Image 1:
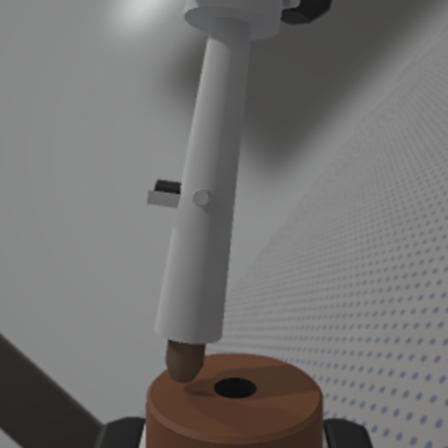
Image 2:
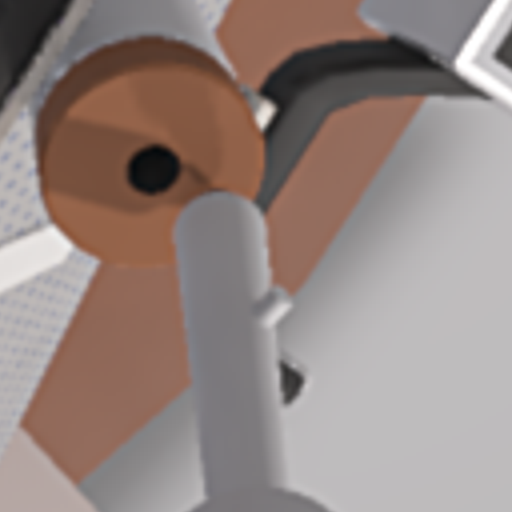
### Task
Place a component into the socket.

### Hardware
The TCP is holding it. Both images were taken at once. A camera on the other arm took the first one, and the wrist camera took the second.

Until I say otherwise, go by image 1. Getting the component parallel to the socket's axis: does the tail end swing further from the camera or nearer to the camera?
nearer
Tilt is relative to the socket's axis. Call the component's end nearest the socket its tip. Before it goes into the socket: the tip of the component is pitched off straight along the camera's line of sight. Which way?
Toward the lens
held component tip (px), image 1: [182, 377]
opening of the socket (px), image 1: [235, 387]
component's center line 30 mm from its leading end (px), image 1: [222, 85]
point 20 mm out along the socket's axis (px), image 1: [238, 192]
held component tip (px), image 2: [216, 201]
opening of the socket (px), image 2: [153, 170]
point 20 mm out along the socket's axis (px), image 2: [201, 322]
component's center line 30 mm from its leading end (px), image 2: [245, 475]
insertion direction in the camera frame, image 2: [-0.19, -0.31, 0.93]
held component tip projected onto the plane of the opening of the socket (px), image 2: [213, 193]
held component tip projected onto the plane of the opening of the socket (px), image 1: [181, 390]
